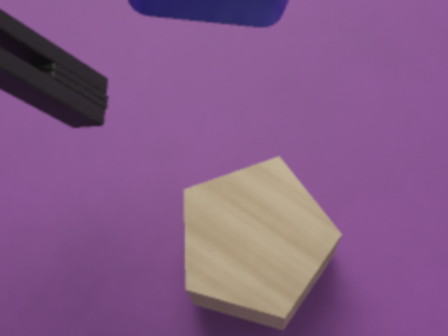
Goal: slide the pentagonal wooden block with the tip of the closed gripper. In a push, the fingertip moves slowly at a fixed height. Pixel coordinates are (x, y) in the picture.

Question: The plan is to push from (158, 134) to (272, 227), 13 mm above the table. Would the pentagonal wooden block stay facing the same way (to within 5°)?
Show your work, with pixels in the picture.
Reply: In the picture, it goes mostly right.
The center of mass is at (255, 247).
The push's line passes above the center of mass.
Pushing right, above the center of mass, turns it clockwise.
Answer: No
